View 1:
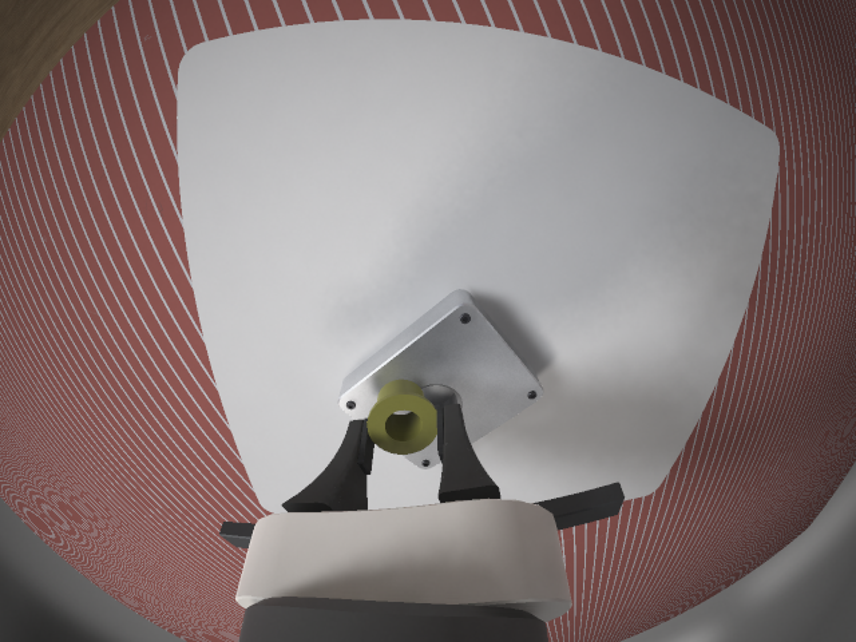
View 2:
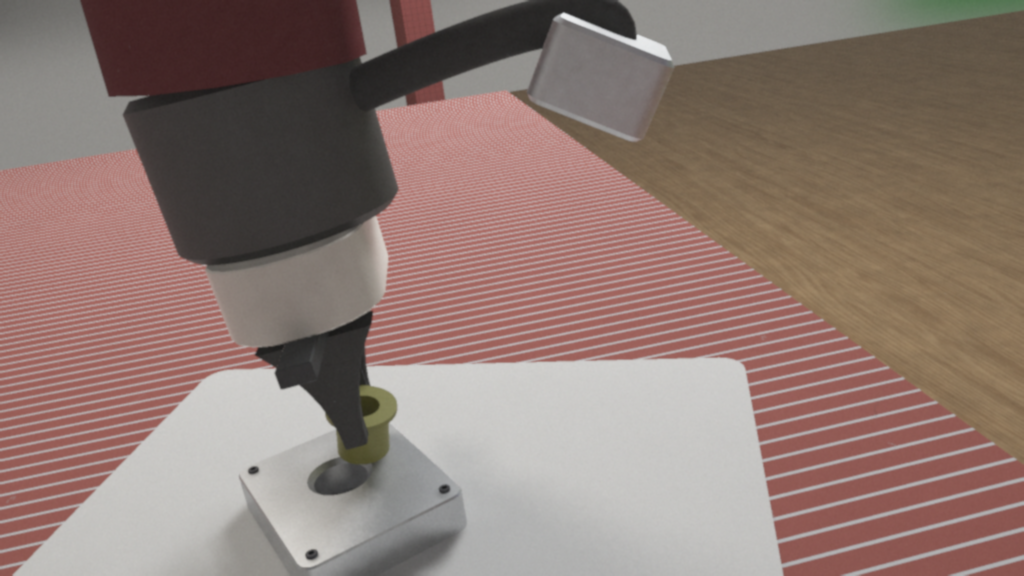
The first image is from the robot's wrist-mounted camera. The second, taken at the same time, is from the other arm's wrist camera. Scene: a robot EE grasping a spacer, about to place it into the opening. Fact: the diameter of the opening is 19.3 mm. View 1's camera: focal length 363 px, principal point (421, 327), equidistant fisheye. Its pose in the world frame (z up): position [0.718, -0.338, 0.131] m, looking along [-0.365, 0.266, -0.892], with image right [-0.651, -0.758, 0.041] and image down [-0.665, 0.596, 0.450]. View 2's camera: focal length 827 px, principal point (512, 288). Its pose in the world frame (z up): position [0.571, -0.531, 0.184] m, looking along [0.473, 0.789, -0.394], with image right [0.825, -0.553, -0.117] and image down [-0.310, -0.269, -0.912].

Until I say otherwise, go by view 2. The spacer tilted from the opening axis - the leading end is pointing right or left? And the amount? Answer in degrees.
7 deg left

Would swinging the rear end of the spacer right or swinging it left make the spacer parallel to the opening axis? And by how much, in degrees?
7 deg left

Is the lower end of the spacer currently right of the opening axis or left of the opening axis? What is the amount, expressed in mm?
10.3 mm right

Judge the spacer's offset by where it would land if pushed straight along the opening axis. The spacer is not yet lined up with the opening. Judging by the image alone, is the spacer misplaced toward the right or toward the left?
Toward the right

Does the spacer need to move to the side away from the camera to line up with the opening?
No

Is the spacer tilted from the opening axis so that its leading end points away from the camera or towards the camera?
away

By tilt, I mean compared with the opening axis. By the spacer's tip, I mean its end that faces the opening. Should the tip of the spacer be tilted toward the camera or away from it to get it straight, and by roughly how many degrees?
Toward the camera, 7°
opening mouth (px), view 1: (434, 406)
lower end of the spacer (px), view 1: (401, 400)
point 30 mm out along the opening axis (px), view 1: (440, 460)
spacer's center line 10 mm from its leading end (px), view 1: (402, 413)
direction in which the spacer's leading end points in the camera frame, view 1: [-0.10, -0.30, 0.95]
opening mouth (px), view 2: (340, 474)
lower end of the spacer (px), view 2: (363, 447)
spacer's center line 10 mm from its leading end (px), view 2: (362, 425)
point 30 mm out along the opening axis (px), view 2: (322, 402)
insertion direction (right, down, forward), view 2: [0.12, 0.91, 0.39]
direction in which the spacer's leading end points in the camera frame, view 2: [-0.03, 0.88, 0.47]
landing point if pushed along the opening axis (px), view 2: (364, 451)
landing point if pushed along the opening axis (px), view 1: (401, 398)
